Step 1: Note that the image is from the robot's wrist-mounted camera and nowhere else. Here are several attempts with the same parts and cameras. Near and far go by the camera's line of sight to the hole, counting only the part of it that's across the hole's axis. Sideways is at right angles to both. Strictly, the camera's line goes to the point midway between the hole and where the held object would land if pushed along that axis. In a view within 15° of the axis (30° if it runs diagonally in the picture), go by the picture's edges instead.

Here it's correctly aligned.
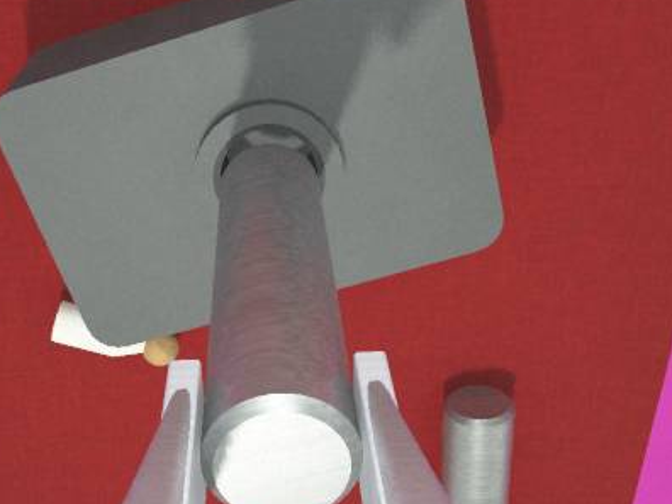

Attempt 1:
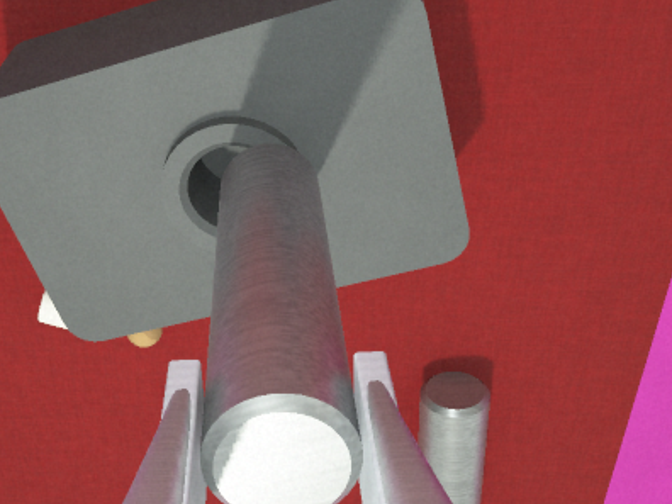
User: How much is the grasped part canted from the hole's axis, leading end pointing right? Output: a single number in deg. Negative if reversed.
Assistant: -2

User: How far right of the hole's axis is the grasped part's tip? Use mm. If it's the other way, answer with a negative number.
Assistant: 9.0

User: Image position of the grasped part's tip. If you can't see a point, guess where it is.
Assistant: (269, 188)

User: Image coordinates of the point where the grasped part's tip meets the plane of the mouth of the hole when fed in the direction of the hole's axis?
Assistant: (270, 175)

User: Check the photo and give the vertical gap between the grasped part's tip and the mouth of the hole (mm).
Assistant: 6.7 mm

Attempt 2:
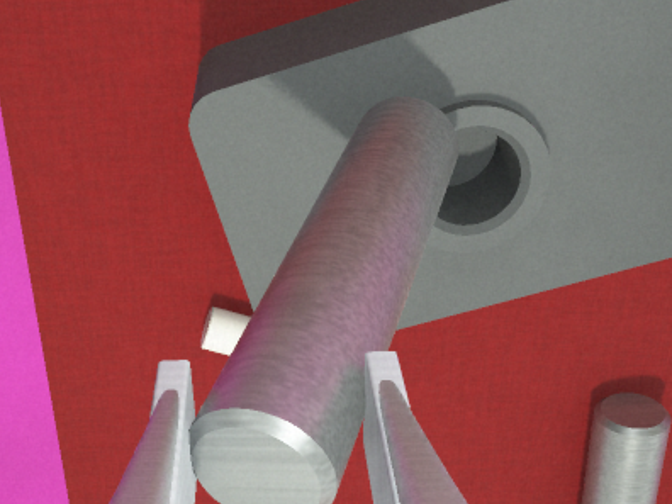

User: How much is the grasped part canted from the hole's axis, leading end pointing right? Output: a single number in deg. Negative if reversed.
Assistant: 21

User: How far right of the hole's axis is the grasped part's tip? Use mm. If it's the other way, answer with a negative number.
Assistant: -9.6

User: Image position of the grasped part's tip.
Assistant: (407, 142)

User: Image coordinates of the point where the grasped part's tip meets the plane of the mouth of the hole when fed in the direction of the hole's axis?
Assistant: (405, 136)

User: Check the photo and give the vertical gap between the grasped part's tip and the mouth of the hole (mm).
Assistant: 4.0 mm
